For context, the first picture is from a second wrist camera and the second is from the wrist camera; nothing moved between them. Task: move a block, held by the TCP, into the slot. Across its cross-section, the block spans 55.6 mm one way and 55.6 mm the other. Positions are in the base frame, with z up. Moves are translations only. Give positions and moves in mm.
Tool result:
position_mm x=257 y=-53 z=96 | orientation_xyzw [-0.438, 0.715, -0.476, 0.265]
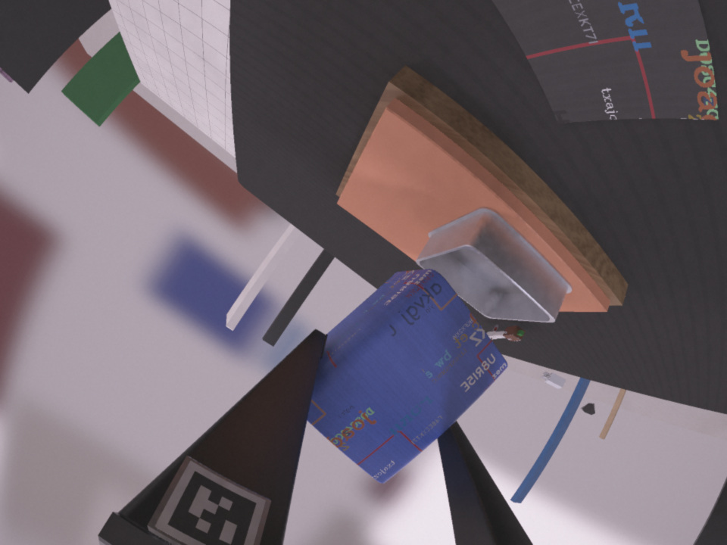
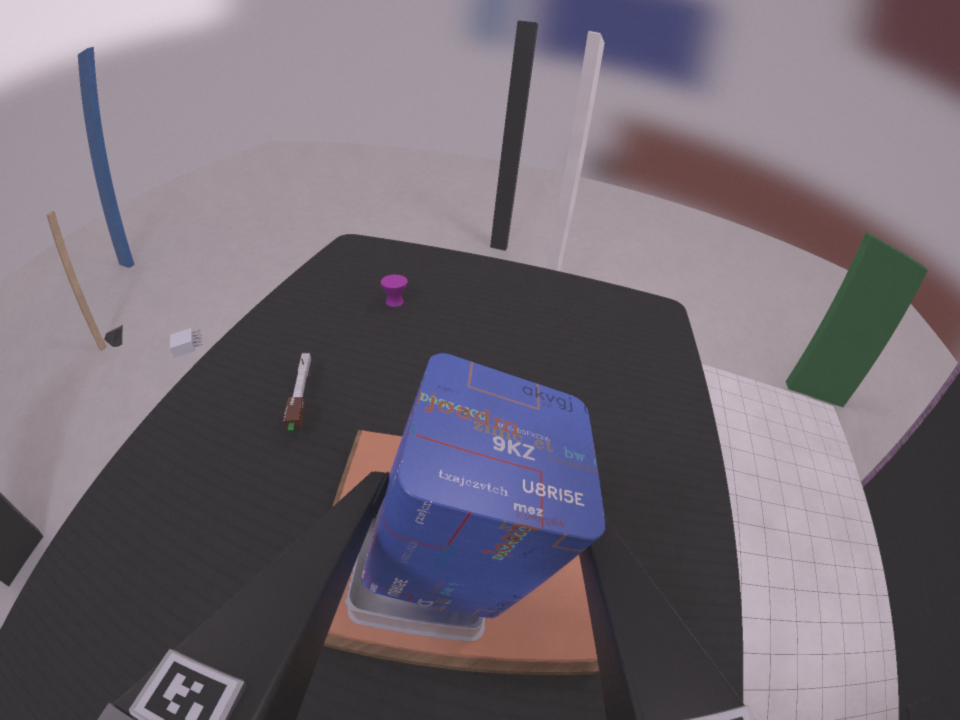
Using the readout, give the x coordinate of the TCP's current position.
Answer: 257 mm
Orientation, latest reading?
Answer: [-0.438, 0.715, -0.476, 0.265]
